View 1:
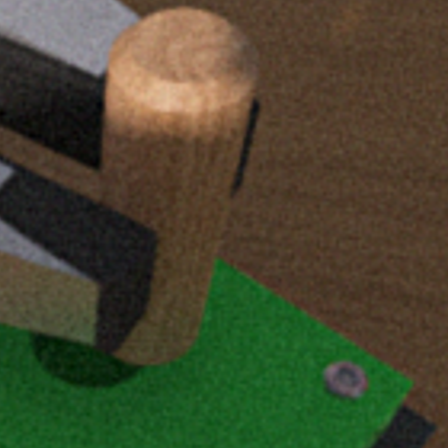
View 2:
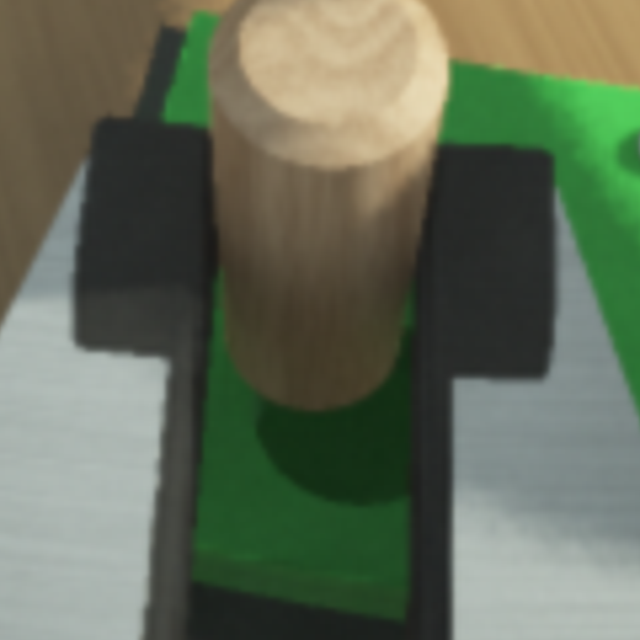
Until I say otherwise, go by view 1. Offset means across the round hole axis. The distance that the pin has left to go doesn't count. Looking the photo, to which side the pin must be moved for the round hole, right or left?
Left
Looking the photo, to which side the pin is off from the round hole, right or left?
Right
